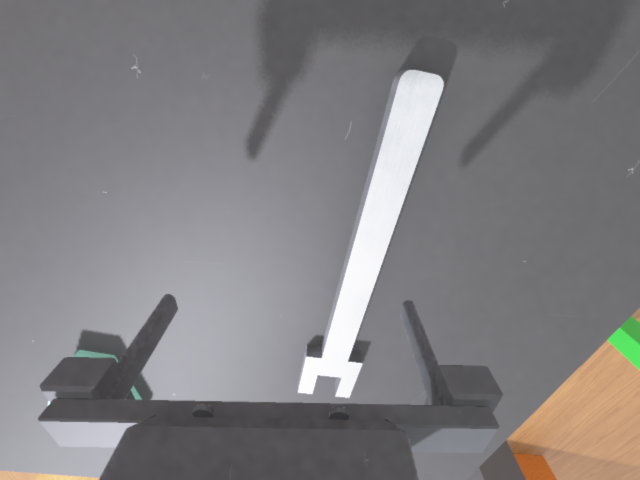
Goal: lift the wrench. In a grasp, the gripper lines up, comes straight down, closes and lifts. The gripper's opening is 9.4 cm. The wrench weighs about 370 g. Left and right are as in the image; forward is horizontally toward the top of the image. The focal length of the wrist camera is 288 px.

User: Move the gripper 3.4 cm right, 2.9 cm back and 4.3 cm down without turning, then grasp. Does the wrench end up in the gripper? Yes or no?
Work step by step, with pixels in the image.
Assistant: Open fingertips: [276, 289] and [433, 293]
Their height above the table: 0.7 cm
Way in: clear.
The fingers overlap it by 0.4 cm from their tips.
Width at the pads: 1.8 cm
Once gripped, the pads press on it about 10° from head-on.
Weight: about 370 g
Center of mass: [353, 293], 0.3 cm horizontally from the middle of where it's gripped
The pads can hold that.
Answer: Yes

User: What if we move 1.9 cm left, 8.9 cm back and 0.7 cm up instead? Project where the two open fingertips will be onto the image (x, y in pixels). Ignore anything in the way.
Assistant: [177, 433] and [347, 436]

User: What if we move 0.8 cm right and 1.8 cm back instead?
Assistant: [205, 332] and [414, 337]

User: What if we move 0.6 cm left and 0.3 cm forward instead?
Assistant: [160, 297] and [387, 303]
